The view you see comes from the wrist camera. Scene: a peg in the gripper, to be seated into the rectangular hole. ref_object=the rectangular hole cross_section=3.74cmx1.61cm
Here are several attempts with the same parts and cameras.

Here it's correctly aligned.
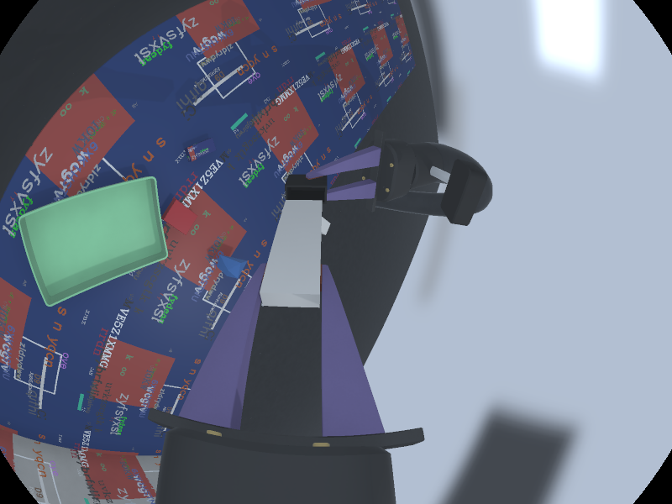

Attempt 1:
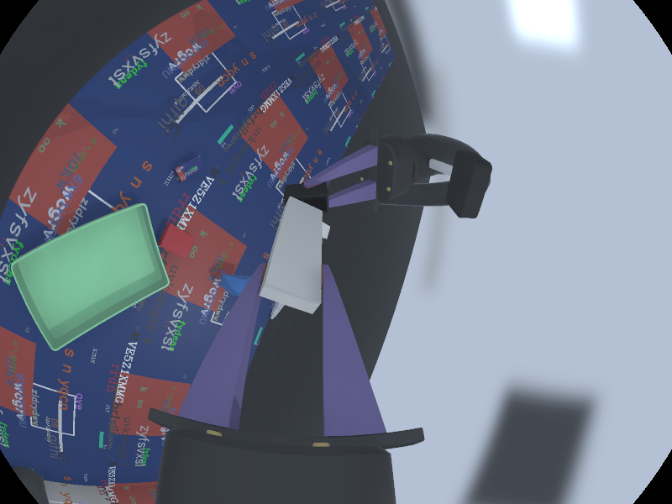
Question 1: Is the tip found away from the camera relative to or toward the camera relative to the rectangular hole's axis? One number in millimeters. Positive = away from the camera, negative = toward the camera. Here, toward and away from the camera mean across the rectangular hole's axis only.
0.2
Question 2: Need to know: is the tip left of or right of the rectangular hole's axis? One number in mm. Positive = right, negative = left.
-2.8
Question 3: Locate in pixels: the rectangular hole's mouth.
(306, 205)

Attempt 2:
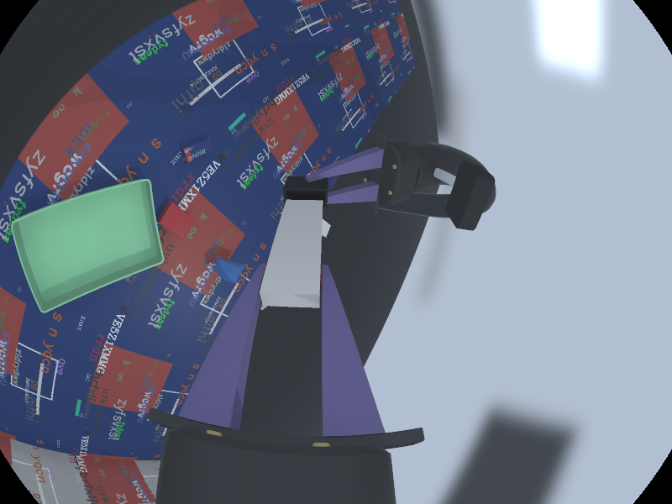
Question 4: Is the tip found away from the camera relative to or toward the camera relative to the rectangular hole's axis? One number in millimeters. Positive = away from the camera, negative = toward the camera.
1.9
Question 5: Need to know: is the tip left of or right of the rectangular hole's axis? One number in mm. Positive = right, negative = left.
0.3
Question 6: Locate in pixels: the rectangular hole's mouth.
(305, 198)

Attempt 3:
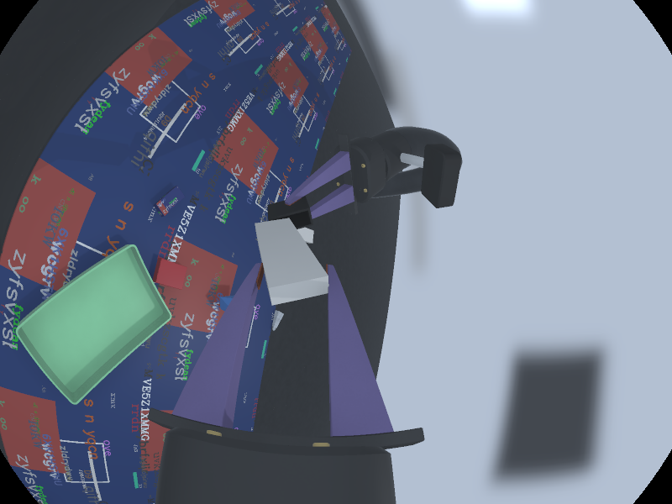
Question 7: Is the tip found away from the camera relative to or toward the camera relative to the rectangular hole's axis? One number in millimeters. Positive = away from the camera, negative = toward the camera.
-3.5
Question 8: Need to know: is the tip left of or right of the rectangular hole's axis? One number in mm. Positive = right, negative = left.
-18.2
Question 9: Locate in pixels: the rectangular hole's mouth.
(291, 222)

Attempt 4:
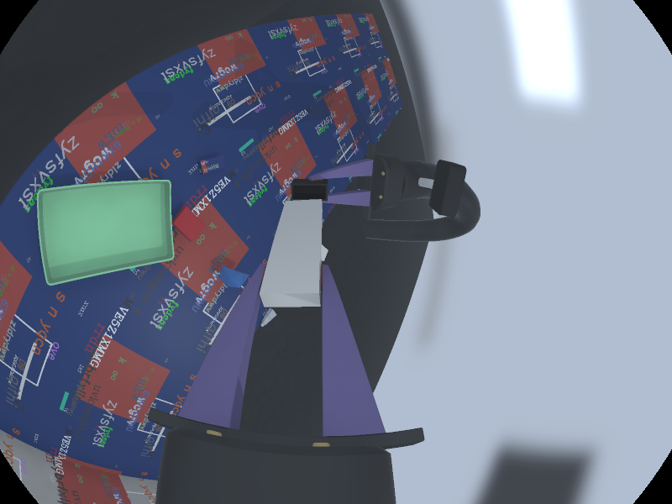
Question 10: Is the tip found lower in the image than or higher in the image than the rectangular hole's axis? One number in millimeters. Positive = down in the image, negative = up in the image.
-0.2
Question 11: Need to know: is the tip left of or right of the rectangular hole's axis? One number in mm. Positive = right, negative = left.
-2.3
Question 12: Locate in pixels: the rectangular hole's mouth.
(309, 192)

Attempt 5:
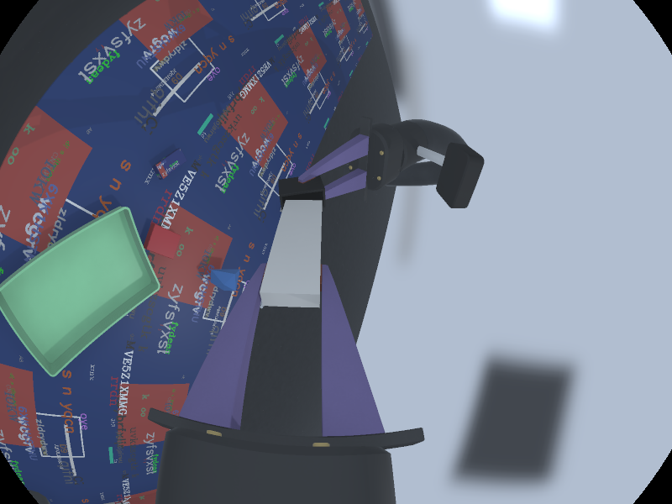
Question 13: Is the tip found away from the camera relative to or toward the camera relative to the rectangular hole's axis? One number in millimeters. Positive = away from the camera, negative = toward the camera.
2.3
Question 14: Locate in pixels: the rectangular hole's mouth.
(303, 201)

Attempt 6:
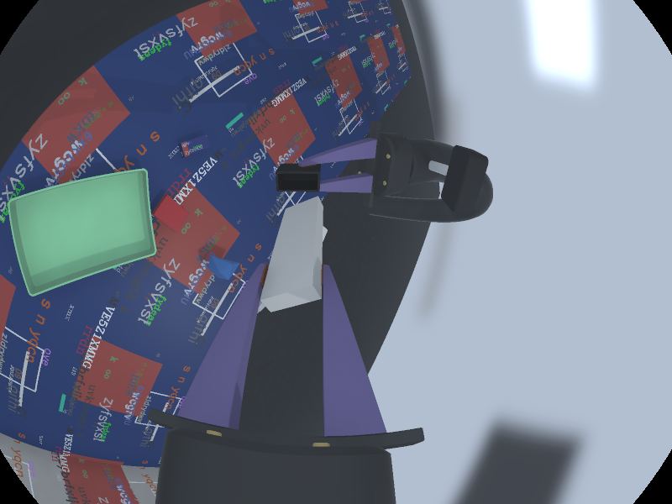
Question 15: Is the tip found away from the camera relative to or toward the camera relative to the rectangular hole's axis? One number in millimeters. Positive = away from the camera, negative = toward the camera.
17.3
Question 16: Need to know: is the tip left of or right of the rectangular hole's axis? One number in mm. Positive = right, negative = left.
11.8
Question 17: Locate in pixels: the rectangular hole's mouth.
(297, 181)

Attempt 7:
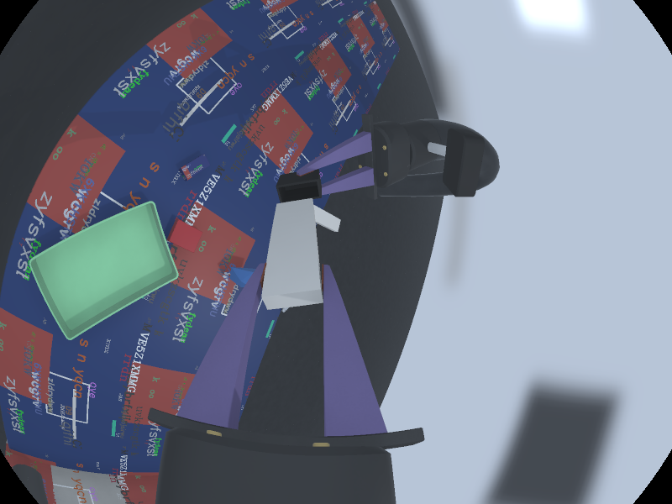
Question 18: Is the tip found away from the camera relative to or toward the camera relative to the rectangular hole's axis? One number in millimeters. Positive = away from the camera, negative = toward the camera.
6.3
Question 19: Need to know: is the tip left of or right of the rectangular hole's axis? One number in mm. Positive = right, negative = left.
-0.7
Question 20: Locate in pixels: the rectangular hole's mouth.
(298, 192)
